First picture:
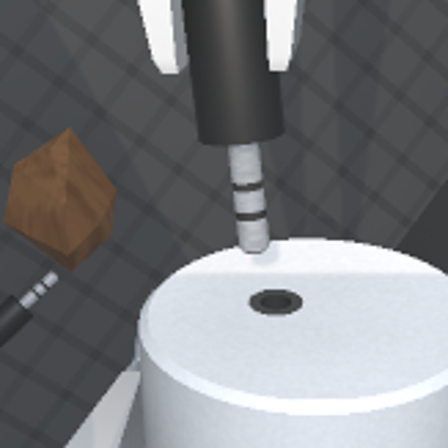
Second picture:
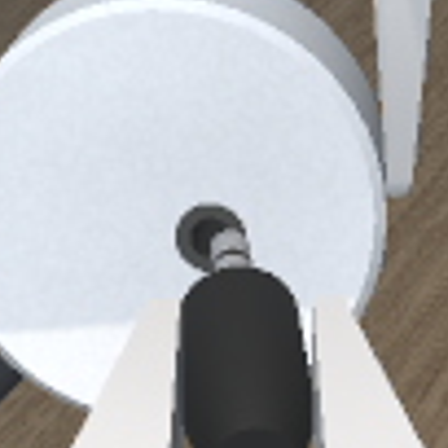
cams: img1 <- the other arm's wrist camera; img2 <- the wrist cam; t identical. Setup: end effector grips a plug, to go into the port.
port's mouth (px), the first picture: [275, 302]
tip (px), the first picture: [255, 251]
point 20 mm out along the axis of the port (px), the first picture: [277, 148]
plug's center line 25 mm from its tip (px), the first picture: [231, 39]
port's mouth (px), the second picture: [210, 237]
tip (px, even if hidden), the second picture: [229, 246]
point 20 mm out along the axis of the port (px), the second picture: [190, 310]
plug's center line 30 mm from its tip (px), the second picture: [250, 421]
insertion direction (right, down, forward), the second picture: [0.05, -0.20, 0.98]
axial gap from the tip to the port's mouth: 8 mm
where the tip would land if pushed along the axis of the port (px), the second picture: [235, 221]
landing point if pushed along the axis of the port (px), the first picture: [255, 307]
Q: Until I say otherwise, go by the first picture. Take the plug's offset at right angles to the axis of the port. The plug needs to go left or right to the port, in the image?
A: Right
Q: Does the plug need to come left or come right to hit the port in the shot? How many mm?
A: Right, 2 mm
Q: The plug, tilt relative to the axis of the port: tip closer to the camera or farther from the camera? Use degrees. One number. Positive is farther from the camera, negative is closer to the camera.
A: -9
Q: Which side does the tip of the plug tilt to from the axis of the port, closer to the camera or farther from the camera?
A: closer
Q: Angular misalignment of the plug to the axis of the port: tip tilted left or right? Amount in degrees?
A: right, 6°
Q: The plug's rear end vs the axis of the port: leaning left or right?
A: left
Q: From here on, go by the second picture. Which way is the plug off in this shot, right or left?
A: It's off to the right.
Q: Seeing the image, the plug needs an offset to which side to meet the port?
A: The left
